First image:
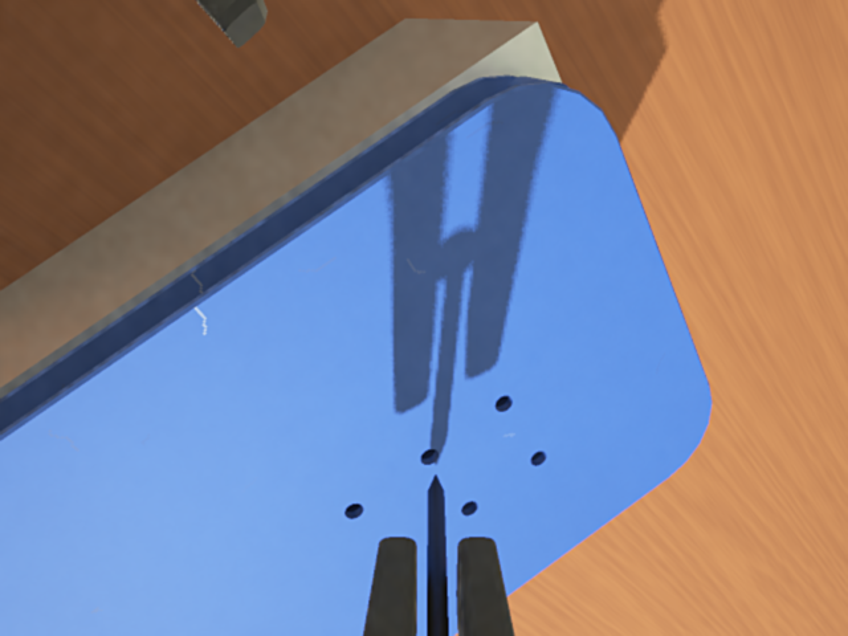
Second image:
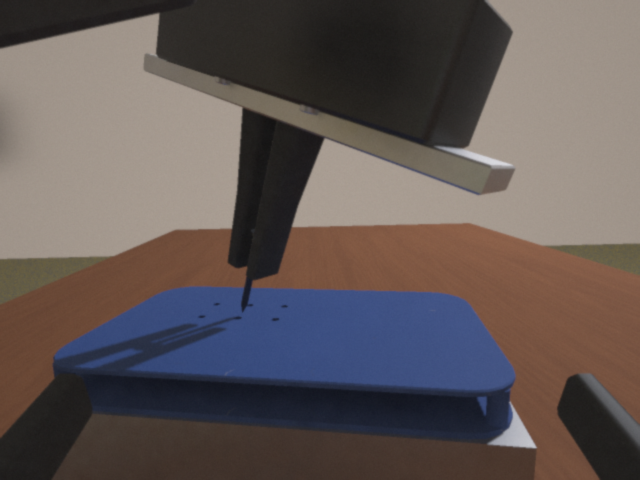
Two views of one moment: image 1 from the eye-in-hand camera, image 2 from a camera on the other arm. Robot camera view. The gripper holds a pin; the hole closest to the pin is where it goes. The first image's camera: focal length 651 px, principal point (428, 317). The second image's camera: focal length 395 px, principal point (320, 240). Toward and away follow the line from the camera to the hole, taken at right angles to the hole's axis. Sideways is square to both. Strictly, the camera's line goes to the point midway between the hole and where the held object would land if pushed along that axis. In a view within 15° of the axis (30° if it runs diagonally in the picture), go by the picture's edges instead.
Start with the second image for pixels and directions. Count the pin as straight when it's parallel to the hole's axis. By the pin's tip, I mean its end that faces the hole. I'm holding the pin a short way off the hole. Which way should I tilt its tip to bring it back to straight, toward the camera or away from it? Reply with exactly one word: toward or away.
toward
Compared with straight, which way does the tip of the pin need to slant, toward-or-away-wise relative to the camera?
Toward the camera
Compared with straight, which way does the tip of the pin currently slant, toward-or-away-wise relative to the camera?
Away from the camera
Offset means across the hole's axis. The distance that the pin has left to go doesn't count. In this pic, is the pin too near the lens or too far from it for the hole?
Too far
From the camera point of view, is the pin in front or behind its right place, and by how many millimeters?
Behind, 2.1 mm
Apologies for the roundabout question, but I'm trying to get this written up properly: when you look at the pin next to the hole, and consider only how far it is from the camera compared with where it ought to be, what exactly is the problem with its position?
It's too far from the camera
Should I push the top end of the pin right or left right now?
Left
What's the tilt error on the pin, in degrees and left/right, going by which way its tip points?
12° left
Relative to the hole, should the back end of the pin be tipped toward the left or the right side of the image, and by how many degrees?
Toward the left side, 12 degrees
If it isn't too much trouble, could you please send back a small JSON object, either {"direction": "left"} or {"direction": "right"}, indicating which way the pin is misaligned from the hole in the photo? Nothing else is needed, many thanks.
{"direction": "right"}
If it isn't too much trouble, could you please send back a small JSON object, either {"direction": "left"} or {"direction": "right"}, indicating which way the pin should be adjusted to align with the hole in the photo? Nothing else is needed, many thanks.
{"direction": "left"}
